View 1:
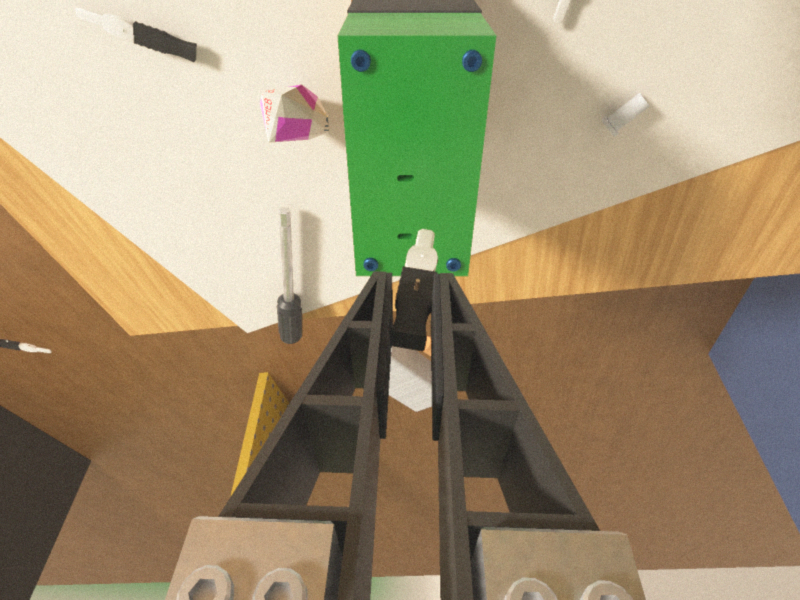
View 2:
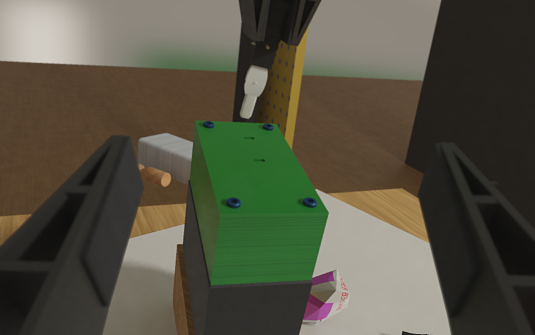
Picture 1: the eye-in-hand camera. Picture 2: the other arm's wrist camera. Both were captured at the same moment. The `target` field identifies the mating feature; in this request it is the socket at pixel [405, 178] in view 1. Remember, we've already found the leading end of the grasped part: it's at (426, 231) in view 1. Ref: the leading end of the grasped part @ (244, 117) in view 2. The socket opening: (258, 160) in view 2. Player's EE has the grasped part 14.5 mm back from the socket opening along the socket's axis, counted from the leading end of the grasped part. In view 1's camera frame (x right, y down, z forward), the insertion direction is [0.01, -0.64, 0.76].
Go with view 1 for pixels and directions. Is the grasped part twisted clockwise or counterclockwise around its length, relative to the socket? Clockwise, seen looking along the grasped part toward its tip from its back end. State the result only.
Clockwise

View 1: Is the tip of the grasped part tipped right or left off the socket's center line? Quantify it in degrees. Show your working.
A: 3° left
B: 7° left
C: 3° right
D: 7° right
Tip at (426, 231)
30 mm back along its center line: (416, 292)
If it were straight, that would be at (431, 299)
The difference has a component of 15.3 px left
At about 4.28 px/mm, that's 15.3 / 4.28 = 3.6 mm
Its back end leans asin(3.6 / 30) = 7° that way, so its tip points right
Answer: D

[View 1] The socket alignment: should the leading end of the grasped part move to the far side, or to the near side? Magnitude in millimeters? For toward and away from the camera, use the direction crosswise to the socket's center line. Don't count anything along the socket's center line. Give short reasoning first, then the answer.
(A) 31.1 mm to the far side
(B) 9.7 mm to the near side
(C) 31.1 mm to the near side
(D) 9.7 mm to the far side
View 1: tip at (426, 231), socket at (405, 178)
View 2: tip at (244, 117), socket at (258, 160)
Let g be the gap along the axis, d the offset away from view 1's camera, and s the offset to the right in view 1
s ≈ 5.4 mm
In view 1 it looks 14.7 mm out along the axis: 0.43 g + 0.9 d - 0.04 s = 14.7
In view 2 it looks 16.1 mm out along the axis: 0.89 g + 0.43 d - 0.16 s = 16.1
Solving: g = 14.4 mm, d = 9.7 mm
Answer: B

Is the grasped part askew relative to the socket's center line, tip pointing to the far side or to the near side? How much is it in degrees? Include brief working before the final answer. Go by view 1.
If it were straight, the grasped part would be seen about 32° from end-on
It's seen about 28° from end-on
Its back end leans 32 - 28 = 4° to the near side, so its tip points to the far side
Answer: Far side, 4°
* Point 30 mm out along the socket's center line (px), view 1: (406, 232)
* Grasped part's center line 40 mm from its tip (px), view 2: (273, 20)
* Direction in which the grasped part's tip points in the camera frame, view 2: [-0.29, 0.82, 0.49]
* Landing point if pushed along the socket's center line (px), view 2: (240, 149)
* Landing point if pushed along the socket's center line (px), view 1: (424, 206)

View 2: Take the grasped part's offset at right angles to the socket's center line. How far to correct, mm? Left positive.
-8.3 mm

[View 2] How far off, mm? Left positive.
8.3 mm

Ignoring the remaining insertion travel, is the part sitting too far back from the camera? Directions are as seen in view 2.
Yes.

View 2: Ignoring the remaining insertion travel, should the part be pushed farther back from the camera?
No.
